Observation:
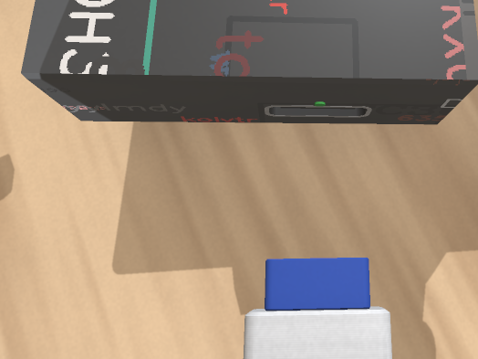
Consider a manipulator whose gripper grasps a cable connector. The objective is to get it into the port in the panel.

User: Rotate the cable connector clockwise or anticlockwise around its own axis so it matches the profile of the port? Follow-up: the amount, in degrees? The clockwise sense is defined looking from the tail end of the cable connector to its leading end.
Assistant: clockwise, 3 degrees

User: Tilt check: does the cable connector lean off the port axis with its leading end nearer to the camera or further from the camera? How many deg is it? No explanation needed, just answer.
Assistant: 0 degrees

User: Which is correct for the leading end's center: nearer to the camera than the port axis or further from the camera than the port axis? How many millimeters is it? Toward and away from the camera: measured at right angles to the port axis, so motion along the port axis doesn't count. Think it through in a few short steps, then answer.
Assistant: Leading end at [317, 258], port at [318, 111]
Gap along the axis ≈ 27.0 mm
Pushed straight in, it lands at [317, 113]
Its miss has a component of 2.0 px further from the camera
Scale that way ≈ 1.28 px/mm
Offset = 2.0 / 1.28 = 1.6 mm
Answer: further, 1.6 mm

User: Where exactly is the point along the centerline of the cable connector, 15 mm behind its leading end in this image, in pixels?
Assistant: [317, 351]

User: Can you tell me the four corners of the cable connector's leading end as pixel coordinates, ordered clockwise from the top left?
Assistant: [265, 259], [369, 257], [366, 257], [267, 259]

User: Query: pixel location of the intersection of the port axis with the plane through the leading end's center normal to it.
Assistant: [317, 258]

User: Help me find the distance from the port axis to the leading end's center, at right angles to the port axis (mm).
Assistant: 1.6 mm
